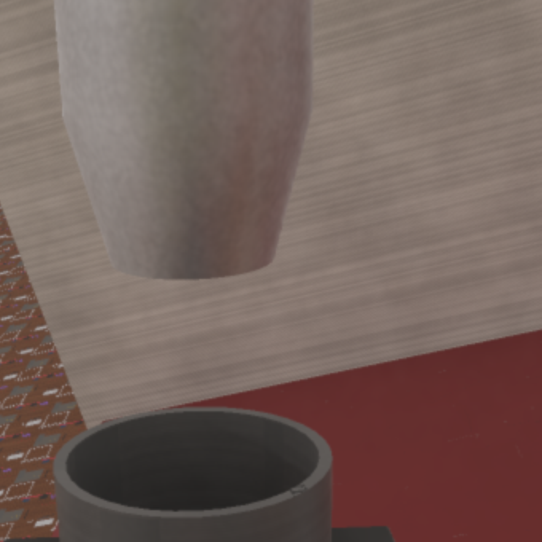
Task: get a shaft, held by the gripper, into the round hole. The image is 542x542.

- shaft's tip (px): (192, 259)

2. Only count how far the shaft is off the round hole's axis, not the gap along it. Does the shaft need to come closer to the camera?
Yes.

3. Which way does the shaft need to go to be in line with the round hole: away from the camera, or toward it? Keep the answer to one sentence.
It needs to go toward the camera.
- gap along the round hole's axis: 16.9 mm
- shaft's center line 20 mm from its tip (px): (185, 53)
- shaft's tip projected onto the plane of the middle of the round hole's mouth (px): (198, 413)
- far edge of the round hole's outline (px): (190, 411)
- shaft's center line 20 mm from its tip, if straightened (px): (184, 53)
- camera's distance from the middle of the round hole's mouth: 11.3 cm
